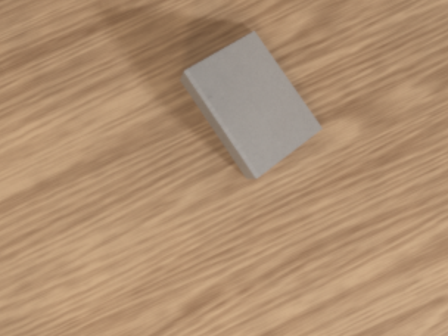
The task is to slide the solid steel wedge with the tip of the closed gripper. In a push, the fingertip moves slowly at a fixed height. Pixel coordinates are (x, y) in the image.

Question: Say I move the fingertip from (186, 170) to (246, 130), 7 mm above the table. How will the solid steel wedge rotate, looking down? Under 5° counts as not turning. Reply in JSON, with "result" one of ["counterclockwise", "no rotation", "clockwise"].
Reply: {"result": "counterclockwise"}
